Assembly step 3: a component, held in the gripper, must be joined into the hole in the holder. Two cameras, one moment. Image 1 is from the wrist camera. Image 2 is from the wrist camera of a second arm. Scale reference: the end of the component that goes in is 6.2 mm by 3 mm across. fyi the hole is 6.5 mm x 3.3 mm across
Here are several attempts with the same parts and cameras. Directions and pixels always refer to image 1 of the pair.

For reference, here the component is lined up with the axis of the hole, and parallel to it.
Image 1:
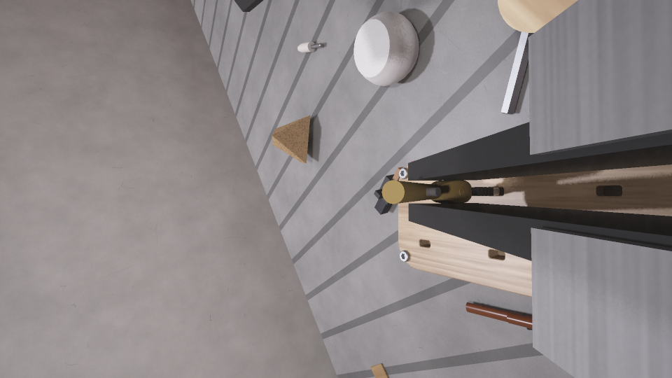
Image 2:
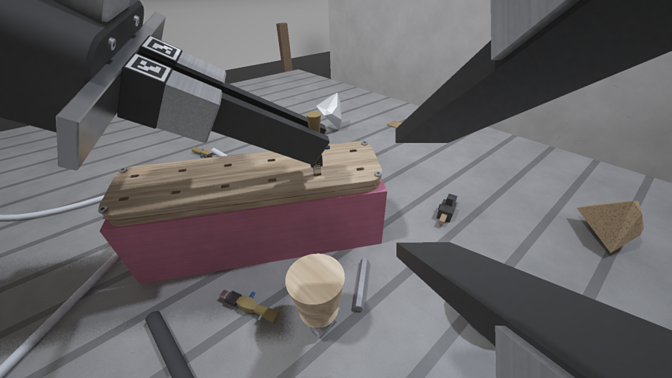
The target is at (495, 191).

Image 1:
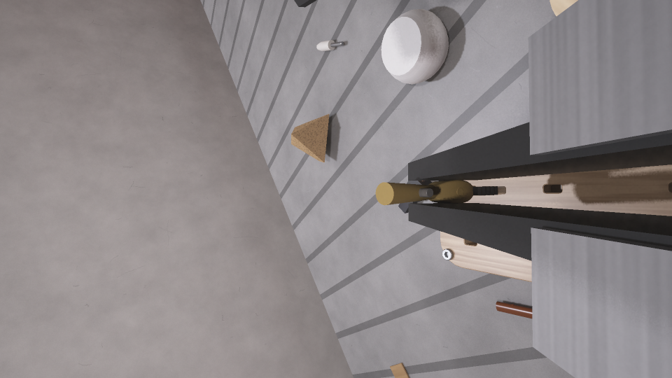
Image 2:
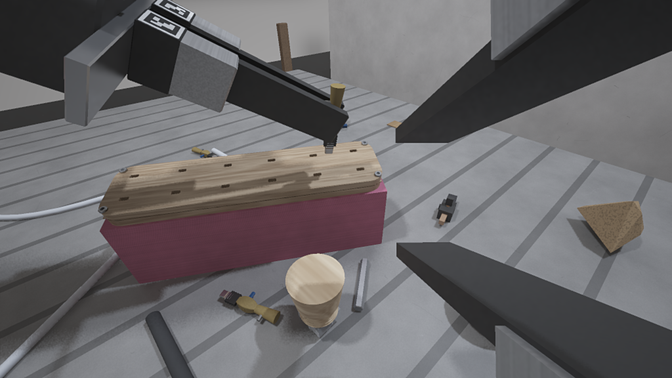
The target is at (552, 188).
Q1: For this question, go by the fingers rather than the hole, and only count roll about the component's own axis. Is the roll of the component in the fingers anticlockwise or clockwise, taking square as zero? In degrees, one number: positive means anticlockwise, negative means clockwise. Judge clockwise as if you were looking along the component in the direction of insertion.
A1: 0
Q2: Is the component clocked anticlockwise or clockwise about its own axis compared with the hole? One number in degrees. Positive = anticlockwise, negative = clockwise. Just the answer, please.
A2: 0
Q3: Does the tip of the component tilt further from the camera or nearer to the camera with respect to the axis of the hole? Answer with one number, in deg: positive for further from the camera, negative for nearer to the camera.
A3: -8
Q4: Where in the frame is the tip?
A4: (499, 190)
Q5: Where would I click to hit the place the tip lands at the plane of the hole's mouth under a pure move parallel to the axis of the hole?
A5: (526, 190)
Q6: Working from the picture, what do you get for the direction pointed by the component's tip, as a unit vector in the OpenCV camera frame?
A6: [0.90, -0.02, 0.44]
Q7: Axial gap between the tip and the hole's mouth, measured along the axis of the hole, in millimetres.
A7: 20.3 mm

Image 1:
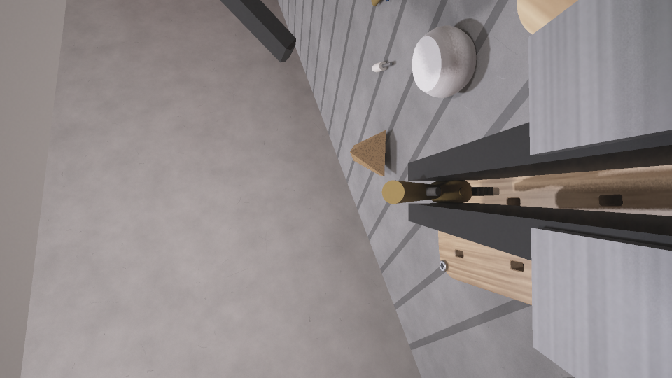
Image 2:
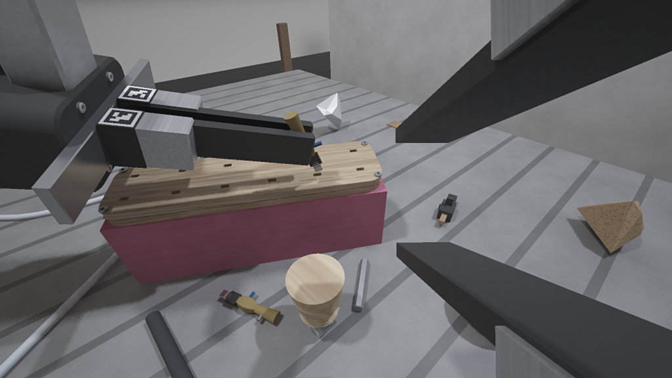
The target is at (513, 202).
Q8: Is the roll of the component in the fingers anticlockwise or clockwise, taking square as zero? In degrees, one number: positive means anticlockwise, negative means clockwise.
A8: 1
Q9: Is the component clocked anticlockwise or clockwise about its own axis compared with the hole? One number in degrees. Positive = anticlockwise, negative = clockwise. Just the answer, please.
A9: -1
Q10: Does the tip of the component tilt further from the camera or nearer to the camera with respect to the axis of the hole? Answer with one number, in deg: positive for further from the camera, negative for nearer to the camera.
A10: 18
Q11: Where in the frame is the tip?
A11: (492, 191)
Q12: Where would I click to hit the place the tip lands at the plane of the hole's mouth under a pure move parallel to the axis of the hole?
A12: (510, 191)
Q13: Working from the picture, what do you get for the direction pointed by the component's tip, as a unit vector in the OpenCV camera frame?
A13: [0.83, 0.00, 0.56]
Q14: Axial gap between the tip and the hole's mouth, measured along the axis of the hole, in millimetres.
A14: 8.4 mm

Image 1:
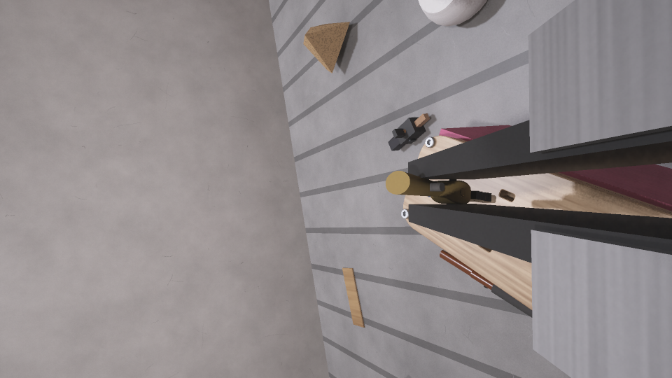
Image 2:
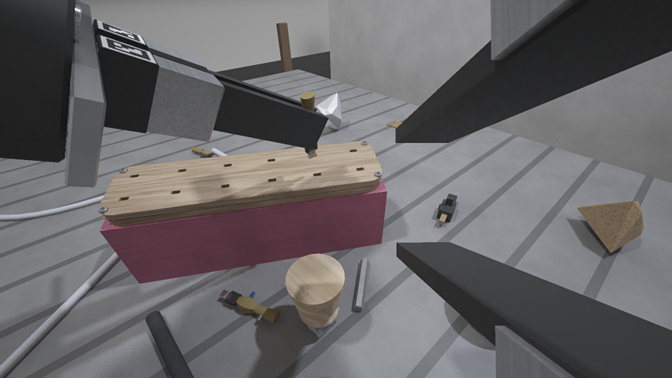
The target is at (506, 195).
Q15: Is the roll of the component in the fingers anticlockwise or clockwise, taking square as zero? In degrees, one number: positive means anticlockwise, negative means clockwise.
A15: 0
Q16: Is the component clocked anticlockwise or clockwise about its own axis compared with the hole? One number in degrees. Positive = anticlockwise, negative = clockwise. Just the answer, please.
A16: 23
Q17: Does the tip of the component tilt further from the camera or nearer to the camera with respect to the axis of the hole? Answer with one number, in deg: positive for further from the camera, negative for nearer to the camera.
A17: 2
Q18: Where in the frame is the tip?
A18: (488, 199)
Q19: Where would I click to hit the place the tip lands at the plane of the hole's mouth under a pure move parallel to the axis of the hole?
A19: (513, 199)
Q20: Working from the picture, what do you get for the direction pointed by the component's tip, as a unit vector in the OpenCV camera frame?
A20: [0.79, 0.12, 0.60]
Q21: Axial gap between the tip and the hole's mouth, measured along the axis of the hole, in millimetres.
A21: 18.3 mm
